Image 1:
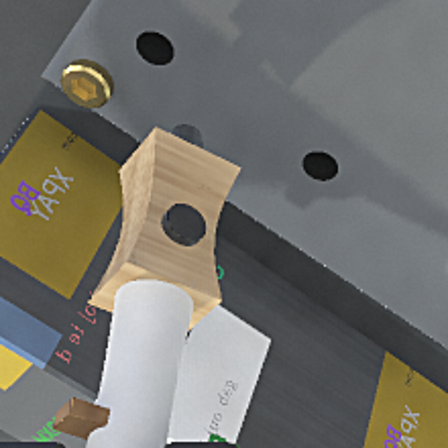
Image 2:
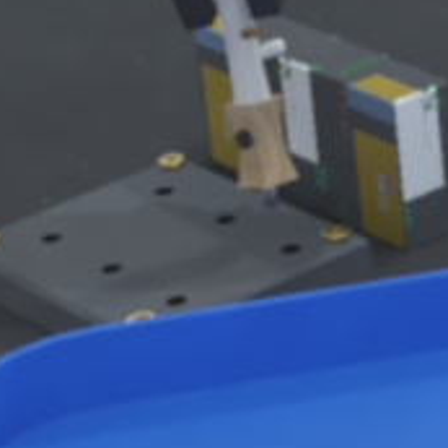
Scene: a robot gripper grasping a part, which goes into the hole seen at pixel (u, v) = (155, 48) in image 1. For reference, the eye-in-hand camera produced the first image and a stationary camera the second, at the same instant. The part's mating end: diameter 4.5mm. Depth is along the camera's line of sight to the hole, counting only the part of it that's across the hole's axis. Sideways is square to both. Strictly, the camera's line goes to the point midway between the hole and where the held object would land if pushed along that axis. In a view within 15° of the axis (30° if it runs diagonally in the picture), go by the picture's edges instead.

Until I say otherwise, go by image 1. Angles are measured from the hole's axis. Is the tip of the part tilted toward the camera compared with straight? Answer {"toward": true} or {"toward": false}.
{"toward": true}

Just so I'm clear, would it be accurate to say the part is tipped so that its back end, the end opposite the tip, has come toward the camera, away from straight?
No

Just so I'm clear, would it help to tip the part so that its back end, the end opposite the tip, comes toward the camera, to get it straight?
Yes

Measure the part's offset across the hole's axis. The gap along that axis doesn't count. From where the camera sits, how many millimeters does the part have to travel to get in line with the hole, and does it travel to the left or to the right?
9 mm, to the left

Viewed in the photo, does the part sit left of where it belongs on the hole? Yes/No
No

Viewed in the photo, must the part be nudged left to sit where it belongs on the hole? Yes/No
Yes

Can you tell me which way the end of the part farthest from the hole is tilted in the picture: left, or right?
Right

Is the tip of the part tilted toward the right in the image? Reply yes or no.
no

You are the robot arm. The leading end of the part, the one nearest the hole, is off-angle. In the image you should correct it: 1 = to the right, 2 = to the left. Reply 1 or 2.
1

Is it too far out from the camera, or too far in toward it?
Too far out from the camera, 3 mm.

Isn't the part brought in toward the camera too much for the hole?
No

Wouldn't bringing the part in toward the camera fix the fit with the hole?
Yes
